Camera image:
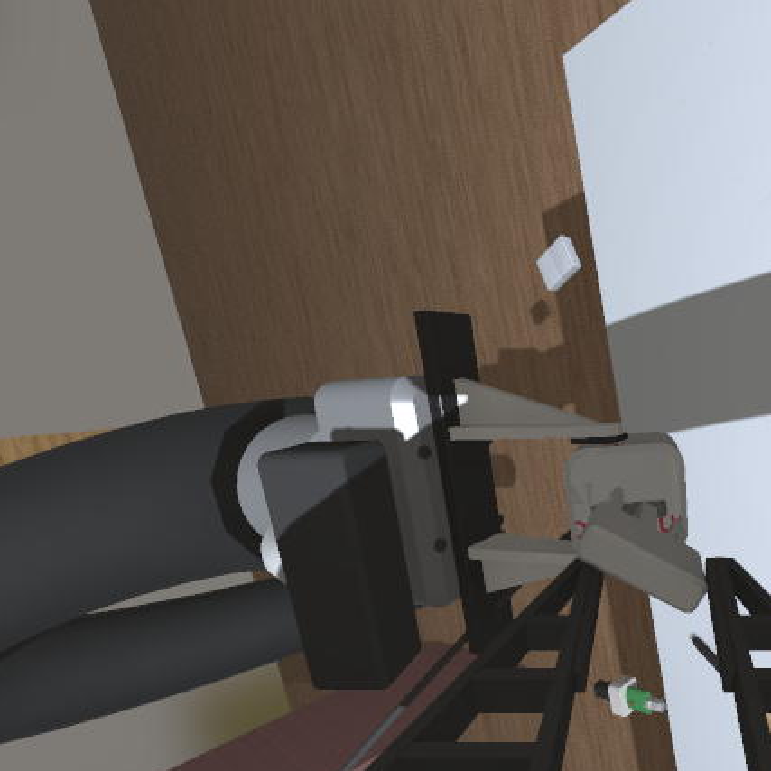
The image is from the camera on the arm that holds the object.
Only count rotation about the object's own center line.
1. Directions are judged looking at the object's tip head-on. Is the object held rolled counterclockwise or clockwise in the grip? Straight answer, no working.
counterclockwise

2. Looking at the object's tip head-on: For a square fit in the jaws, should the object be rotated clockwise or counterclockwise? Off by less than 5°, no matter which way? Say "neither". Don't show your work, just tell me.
clockwise

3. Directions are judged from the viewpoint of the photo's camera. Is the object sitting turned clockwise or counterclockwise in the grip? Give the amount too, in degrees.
29° clockwise
